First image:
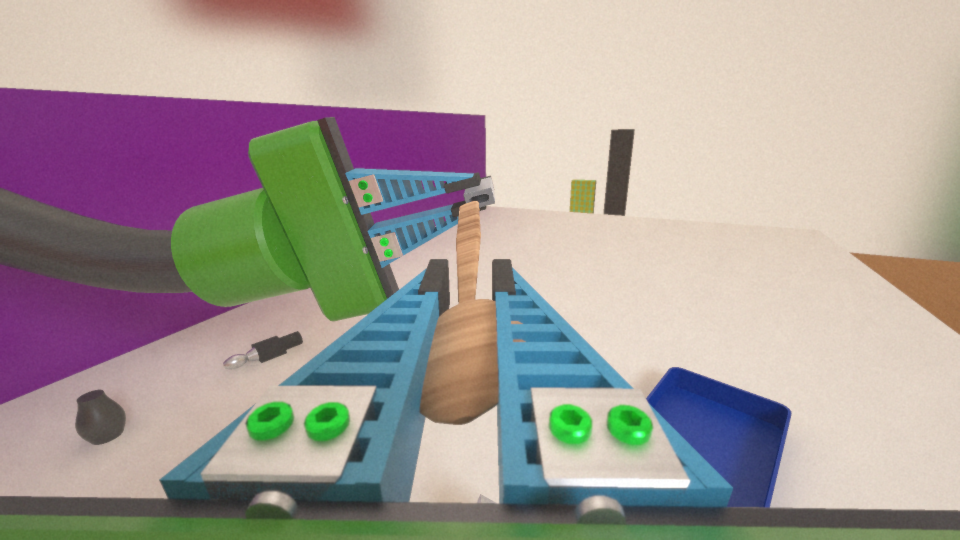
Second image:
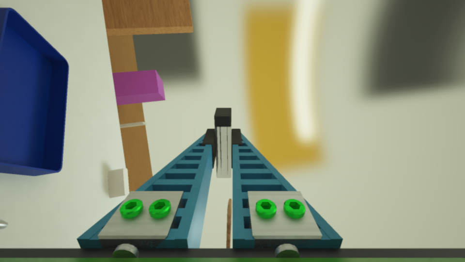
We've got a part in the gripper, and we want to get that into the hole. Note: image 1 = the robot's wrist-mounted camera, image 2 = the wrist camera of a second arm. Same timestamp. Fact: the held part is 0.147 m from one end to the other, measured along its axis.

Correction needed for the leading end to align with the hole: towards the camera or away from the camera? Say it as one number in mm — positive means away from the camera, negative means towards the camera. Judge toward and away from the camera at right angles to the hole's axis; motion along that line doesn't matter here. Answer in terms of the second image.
4.1
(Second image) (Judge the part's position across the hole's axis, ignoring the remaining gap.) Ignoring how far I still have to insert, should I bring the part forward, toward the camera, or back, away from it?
I should bring it back.
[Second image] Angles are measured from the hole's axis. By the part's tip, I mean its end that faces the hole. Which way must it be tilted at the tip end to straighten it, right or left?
left
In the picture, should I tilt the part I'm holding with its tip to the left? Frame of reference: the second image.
Yes
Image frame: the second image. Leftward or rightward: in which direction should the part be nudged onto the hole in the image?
Leftward
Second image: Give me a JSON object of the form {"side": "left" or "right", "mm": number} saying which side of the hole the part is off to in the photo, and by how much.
{"side": "right", "mm": 3.5}
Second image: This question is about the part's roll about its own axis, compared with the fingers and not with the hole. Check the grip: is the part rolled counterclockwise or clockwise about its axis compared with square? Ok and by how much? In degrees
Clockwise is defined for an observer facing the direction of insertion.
18 deg counterclockwise
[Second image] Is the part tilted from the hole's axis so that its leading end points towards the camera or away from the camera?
Towards
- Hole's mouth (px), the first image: [479, 199]
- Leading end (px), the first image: [469, 204]
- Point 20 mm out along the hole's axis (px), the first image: [478, 207]
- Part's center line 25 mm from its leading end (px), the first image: [468, 218]
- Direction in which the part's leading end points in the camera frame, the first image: [-0.02, -0.41, 0.91]
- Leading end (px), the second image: [229, 201]
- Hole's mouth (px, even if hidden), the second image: [224, 170]
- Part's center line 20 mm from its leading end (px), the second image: [229, 221]
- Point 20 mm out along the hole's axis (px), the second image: [224, 193]
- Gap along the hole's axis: 23.9 mm
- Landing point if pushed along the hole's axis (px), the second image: [229, 174]
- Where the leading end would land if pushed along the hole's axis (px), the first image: [471, 194]
